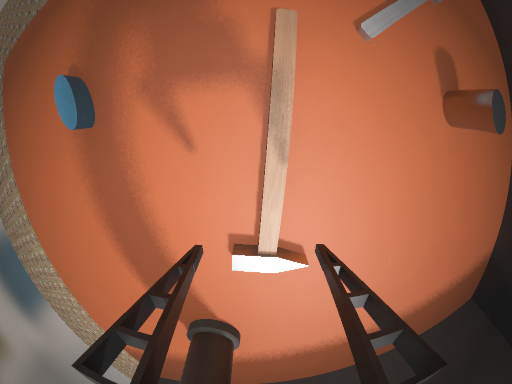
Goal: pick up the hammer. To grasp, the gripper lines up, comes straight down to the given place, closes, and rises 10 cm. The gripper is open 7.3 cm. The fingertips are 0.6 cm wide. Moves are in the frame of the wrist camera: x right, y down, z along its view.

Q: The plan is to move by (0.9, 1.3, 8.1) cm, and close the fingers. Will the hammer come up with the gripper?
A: Yes.

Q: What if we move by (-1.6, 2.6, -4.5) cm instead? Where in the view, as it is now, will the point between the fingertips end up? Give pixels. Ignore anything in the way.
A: (225, 326)

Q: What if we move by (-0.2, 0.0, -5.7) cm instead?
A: (254, 293)

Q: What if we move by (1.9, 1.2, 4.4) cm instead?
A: (280, 248)

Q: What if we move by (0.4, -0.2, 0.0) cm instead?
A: (266, 246)

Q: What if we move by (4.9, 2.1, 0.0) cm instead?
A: (329, 275)

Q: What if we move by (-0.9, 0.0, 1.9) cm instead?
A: (246, 242)

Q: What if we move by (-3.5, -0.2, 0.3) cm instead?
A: (205, 244)

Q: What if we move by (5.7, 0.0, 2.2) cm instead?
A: (332, 239)
